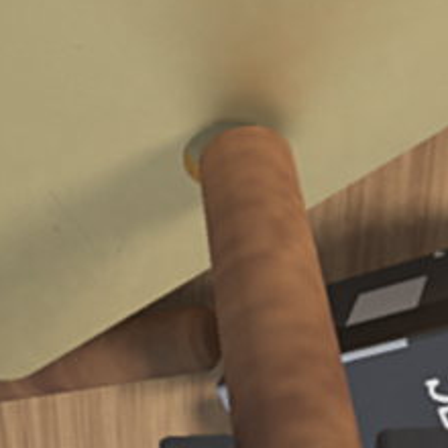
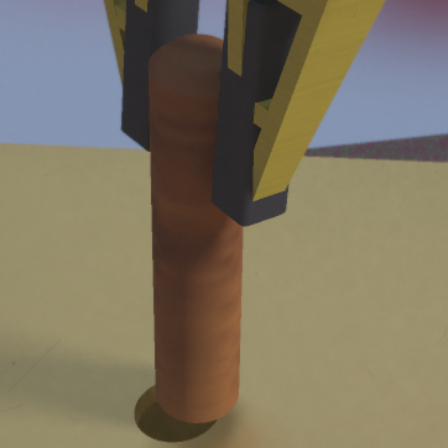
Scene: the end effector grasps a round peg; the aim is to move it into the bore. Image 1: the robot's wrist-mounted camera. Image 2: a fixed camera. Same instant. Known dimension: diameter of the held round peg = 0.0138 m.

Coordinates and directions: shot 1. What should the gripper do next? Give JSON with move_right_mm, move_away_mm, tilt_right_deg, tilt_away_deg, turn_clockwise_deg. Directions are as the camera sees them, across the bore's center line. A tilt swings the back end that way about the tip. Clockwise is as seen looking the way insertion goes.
{"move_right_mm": -1.8, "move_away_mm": 3.0, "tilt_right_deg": -7, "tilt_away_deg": 4, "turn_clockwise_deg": 0}
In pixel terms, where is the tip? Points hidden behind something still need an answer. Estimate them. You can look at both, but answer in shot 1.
(244, 154)
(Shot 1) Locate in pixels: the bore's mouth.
(231, 159)
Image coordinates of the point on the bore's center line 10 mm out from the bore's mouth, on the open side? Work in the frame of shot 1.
(231, 209)
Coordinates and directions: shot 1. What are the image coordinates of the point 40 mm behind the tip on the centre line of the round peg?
(284, 376)
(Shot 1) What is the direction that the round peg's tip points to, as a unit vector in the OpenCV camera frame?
[-0.14, -0.68, 0.72]
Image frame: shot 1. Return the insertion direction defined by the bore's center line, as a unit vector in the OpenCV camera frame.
[-0.02, -0.73, 0.68]
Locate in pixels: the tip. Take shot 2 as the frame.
(197, 398)
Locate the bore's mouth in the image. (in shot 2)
(177, 409)
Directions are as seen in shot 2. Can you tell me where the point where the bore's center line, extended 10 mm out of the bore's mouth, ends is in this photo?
(169, 365)
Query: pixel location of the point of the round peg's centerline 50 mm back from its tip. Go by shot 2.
(197, 169)
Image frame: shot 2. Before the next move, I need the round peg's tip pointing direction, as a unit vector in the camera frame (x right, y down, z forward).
[-0.01, 0.79, 0.61]
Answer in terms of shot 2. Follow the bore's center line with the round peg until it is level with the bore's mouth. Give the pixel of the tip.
(198, 406)
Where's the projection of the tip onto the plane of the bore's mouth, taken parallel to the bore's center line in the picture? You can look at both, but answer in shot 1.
(244, 145)
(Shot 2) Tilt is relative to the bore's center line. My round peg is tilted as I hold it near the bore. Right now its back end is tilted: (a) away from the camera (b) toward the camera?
b
